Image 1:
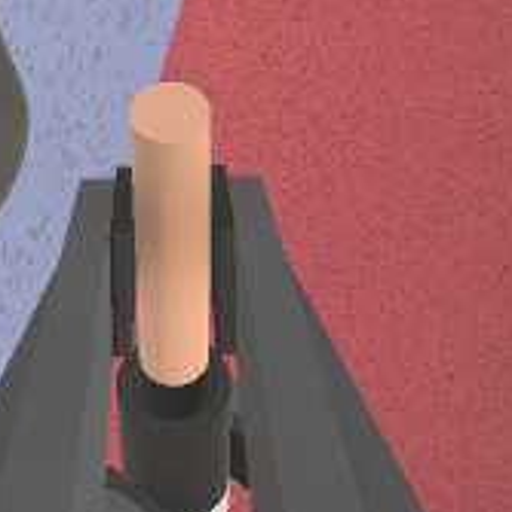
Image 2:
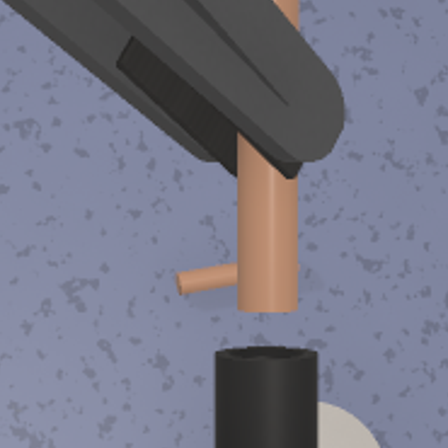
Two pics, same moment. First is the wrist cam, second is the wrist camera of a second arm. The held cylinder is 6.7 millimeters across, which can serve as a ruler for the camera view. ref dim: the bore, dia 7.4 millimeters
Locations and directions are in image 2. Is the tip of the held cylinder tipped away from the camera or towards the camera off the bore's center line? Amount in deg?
0°
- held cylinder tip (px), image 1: (174, 355)
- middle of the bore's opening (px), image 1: (173, 383)
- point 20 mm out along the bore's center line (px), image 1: (171, 266)
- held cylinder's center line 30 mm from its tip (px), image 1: (170, 163)
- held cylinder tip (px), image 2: (267, 309)
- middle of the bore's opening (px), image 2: (266, 353)
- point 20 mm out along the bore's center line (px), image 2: (266, 172)
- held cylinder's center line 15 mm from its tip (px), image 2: (267, 173)
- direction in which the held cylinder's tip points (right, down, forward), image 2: [0.00, 0.99, 0.12]
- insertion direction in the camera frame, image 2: [0.00, 0.99, 0.12]
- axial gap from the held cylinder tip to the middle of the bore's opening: 5 mm
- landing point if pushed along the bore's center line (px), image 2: (267, 353)
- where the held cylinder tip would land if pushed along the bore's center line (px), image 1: (174, 382)
